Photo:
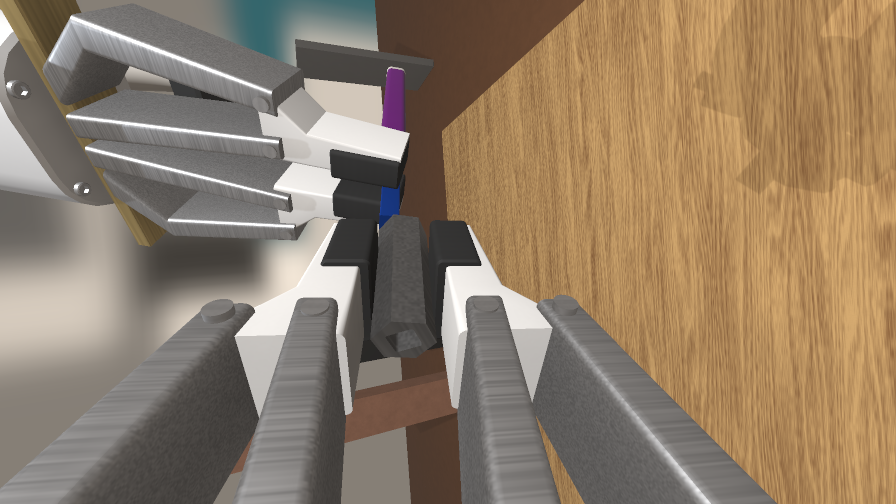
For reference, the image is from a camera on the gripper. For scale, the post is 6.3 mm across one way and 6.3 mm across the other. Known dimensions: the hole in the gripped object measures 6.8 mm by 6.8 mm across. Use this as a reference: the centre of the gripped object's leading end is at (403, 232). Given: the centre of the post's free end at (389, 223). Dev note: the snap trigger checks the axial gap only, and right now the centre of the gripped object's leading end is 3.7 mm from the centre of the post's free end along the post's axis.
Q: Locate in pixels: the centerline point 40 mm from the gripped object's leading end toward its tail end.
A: (404, 335)

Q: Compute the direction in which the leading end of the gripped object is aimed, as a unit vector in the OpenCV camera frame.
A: [-0.11, -0.64, 0.76]

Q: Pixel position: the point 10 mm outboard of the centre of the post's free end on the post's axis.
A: (388, 244)

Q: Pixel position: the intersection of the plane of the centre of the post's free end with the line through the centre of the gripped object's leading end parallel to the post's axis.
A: (403, 225)

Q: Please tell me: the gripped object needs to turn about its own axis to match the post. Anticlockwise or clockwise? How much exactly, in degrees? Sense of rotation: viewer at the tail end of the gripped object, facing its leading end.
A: clockwise, 27°

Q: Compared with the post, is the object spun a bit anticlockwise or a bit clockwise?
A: anticlockwise

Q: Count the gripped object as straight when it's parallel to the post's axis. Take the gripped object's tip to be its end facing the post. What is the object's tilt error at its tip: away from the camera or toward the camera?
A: The tip is off by 4° away from the camera.

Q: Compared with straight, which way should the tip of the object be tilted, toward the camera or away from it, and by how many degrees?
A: Toward the camera, 4°

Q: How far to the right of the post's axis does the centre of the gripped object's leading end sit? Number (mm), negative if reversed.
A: 4.5

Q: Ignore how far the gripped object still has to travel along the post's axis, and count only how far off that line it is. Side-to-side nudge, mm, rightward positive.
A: -4.5 mm

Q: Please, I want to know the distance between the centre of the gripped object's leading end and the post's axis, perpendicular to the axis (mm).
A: 4.5 mm
